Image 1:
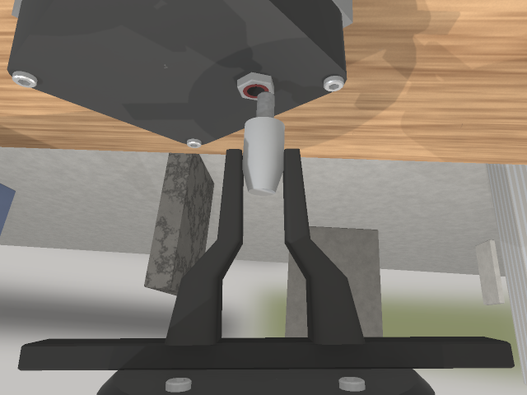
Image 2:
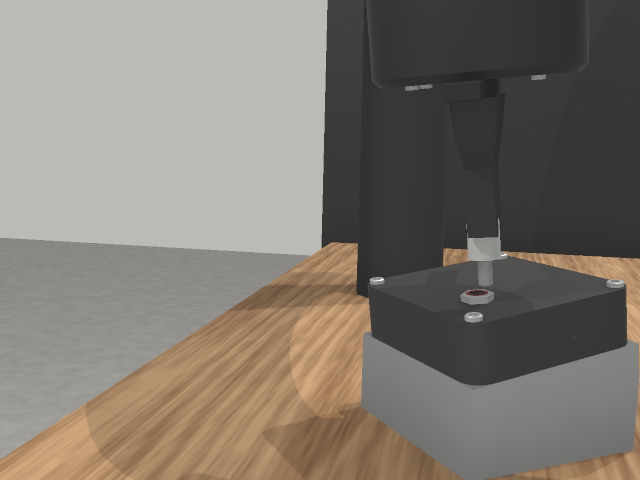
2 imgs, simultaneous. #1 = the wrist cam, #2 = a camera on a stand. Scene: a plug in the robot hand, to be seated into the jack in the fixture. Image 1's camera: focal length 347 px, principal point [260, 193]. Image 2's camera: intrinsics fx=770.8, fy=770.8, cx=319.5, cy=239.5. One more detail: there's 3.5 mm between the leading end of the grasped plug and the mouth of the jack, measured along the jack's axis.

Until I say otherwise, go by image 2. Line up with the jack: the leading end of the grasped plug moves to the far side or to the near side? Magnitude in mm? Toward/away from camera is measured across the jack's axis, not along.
3.6 mm to the far side
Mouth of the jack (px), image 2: [477, 292]
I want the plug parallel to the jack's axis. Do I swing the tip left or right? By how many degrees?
0.2 degrees right
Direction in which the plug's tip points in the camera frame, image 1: [0.04, -0.96, 0.26]
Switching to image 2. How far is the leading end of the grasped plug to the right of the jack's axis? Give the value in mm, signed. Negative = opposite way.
3.5
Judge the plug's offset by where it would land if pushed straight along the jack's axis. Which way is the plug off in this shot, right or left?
It's off to the right.
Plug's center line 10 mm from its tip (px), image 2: [484, 260]
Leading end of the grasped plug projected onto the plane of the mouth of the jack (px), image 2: [486, 295]
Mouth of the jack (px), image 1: [255, 91]
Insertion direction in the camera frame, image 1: [-0.01, -0.96, 0.26]
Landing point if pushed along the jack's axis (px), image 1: [266, 84]
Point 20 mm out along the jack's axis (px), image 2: [474, 243]
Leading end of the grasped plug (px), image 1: [266, 94]
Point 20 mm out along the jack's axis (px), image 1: [256, 147]
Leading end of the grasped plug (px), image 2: [485, 286]
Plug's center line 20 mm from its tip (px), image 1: [263, 153]
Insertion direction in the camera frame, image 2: [0.09, 0.98, 0.18]
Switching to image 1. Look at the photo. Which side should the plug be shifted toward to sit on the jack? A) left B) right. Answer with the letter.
A
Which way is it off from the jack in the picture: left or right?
Right
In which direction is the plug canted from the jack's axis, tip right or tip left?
Right
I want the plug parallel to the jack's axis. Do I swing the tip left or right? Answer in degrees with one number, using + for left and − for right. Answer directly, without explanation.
2.9
